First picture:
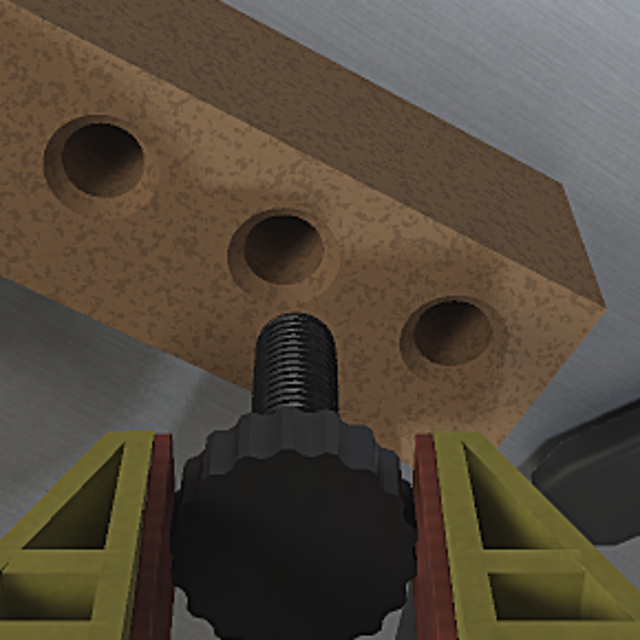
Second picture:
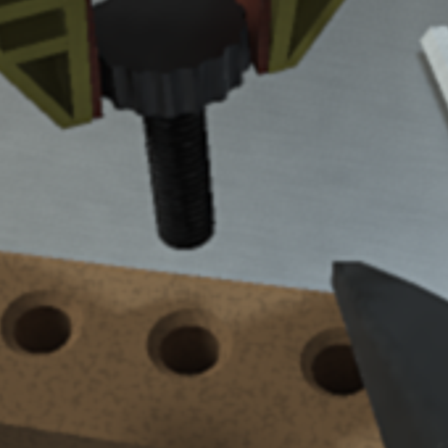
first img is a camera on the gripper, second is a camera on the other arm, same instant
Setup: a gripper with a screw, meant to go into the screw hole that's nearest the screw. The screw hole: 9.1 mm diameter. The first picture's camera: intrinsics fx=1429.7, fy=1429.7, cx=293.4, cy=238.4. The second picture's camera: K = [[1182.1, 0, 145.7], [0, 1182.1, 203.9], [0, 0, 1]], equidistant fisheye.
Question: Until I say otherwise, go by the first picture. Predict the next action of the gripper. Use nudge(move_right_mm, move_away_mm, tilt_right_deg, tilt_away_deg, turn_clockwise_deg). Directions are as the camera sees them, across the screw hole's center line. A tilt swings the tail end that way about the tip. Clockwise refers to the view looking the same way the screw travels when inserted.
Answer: nudge(-1.4, 2.8, 0, 6, 0)
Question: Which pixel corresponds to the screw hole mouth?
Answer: (283, 258)
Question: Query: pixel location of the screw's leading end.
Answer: (295, 346)
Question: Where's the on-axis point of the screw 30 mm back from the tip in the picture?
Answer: (294, 524)
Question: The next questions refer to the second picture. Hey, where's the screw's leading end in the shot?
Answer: (186, 230)
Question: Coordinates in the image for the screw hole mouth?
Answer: (189, 343)
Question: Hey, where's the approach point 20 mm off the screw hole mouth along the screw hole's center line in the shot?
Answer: (184, 260)
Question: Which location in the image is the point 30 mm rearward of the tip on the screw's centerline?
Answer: (167, 51)
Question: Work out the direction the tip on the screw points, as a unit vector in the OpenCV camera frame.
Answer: [0.10, 0.71, 0.70]
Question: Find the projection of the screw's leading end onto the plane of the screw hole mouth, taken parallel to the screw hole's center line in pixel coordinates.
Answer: (192, 325)
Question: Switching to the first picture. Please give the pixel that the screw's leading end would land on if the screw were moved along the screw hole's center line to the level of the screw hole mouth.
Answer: (296, 236)
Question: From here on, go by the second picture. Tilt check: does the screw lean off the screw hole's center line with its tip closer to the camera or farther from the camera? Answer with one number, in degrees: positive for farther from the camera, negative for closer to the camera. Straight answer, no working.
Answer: -5
